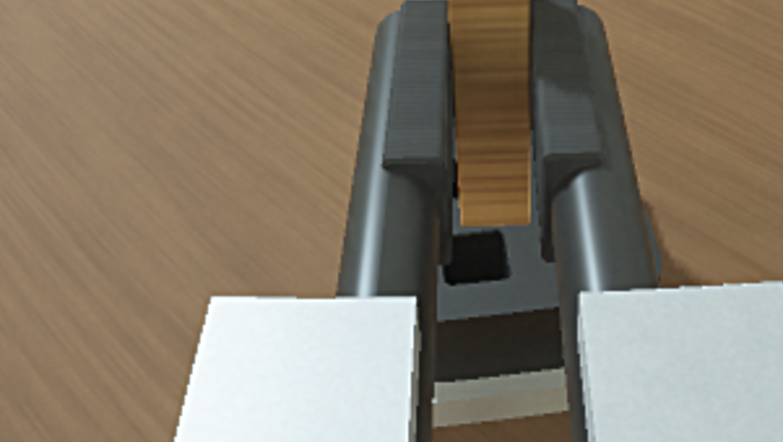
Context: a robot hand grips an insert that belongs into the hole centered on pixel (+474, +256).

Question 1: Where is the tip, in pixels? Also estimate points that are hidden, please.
[495, 206]
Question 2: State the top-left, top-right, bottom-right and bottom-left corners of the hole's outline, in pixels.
[439, 236], [502, 229], [511, 277], [445, 285]
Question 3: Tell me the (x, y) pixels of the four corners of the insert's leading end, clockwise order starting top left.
[465, 188], [523, 186], [525, 225], [465, 226]
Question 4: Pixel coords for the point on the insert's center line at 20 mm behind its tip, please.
[492, 113]
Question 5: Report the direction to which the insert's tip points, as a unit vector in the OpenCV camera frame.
[0.03, 0.84, 0.54]
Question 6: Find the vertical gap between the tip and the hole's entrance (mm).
29.9
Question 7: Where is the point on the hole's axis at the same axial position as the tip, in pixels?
[469, 151]
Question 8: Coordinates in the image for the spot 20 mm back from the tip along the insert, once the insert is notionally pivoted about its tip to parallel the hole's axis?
[492, 120]
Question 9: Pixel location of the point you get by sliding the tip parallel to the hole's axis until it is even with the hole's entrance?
[497, 311]
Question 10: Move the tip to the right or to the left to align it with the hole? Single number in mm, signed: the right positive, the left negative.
-4.2
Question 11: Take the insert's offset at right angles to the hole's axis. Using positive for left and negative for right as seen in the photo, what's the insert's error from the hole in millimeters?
-4.2 mm
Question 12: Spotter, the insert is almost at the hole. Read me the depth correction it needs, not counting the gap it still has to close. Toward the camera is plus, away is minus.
-14.6 mm
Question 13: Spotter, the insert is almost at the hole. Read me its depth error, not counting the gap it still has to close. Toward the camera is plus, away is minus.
+14.6 mm
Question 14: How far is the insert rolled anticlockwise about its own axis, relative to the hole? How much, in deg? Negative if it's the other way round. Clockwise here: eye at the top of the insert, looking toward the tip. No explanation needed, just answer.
-7
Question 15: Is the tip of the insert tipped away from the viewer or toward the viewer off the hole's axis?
toward
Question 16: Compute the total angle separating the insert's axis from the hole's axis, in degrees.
5
